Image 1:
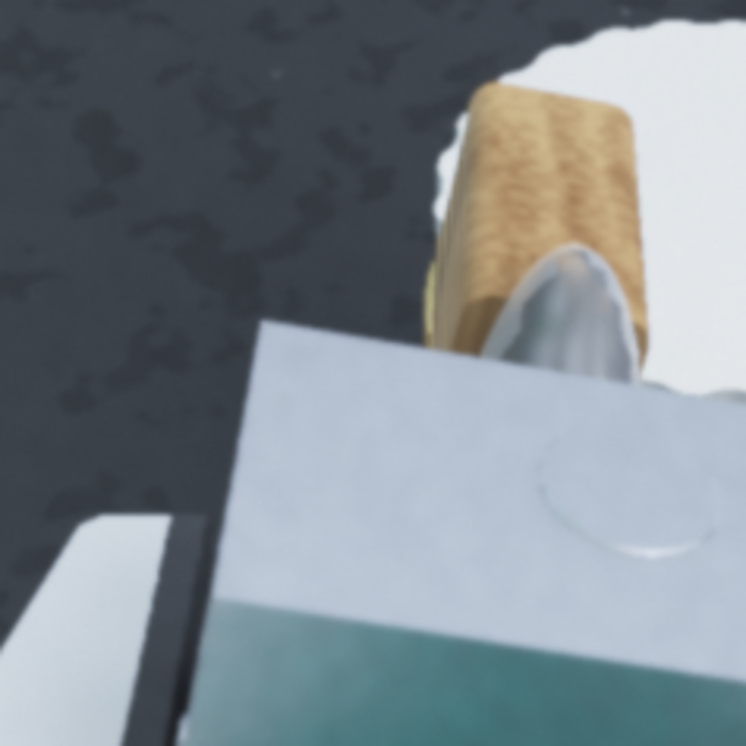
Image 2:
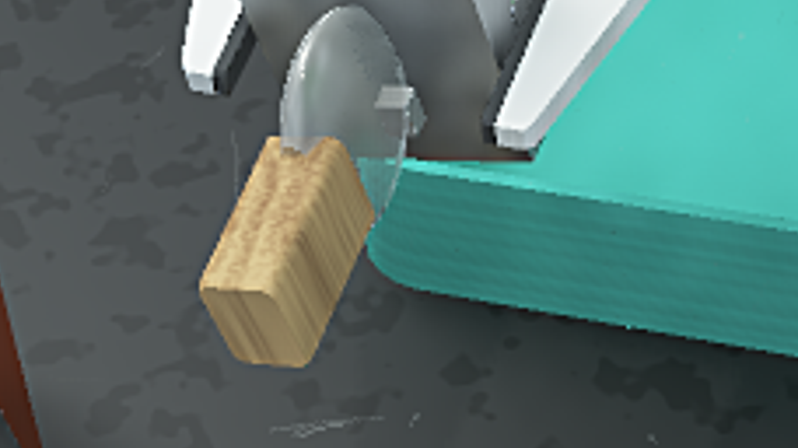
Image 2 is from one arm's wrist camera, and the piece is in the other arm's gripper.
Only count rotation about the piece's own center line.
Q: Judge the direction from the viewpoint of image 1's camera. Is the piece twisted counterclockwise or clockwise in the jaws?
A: Clockwise

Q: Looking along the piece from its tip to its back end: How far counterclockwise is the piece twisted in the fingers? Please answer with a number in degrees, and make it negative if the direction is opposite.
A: 12

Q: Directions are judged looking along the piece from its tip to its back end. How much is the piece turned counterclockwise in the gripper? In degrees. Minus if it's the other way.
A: 12

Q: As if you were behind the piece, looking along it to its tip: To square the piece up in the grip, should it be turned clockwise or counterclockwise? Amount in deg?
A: Counterclockwise, 12°
